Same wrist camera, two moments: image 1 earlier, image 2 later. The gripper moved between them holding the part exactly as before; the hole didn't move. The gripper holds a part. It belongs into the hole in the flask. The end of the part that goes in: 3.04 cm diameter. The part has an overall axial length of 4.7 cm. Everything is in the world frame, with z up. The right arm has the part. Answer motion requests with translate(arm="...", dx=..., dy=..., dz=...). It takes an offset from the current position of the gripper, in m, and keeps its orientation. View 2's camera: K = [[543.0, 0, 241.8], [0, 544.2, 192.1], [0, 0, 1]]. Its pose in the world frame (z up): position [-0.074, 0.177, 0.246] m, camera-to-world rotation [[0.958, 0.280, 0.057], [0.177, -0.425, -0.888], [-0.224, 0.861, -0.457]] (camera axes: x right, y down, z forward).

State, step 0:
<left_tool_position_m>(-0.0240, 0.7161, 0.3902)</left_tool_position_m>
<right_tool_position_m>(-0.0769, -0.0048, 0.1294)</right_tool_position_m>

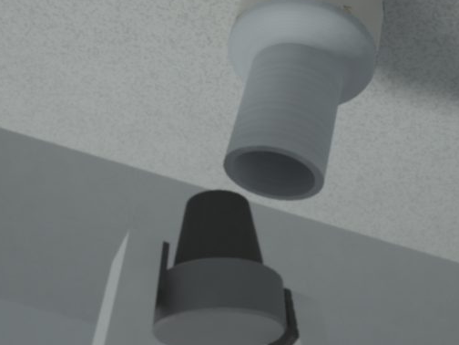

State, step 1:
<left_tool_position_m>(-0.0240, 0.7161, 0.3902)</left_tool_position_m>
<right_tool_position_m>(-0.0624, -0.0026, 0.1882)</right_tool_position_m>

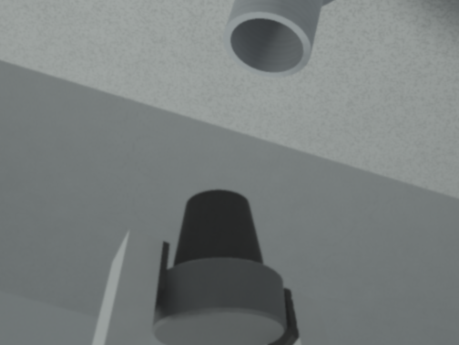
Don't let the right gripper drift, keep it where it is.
translate(arm="right", dx=0.0000, dy=0.0000, dz=0.0000)
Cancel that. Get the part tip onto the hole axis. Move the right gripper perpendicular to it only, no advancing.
translate(arm="right", dx=0.0015, dy=0.0054, dz=0.0000)
